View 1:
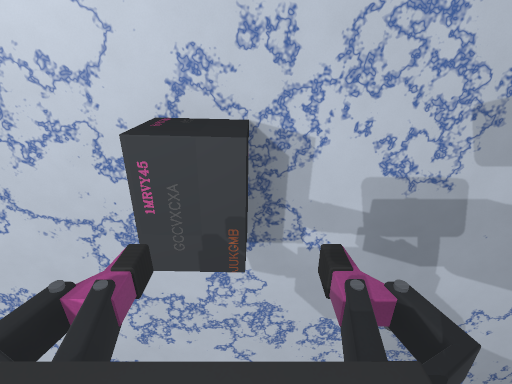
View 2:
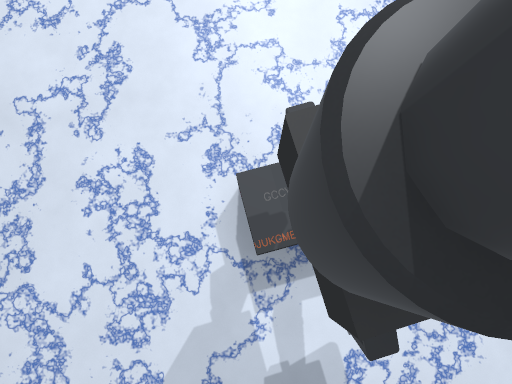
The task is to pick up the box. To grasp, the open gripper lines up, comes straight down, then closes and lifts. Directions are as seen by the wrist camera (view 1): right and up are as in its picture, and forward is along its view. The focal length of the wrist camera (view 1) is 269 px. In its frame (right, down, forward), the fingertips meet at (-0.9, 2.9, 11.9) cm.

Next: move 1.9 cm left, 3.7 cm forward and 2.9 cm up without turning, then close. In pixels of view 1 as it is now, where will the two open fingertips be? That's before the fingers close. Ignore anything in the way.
(143, 192) and (271, 192)

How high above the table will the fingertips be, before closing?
5.3 cm

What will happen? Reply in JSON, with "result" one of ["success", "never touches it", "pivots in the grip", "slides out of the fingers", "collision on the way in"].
{"result": "collision on the way in"}
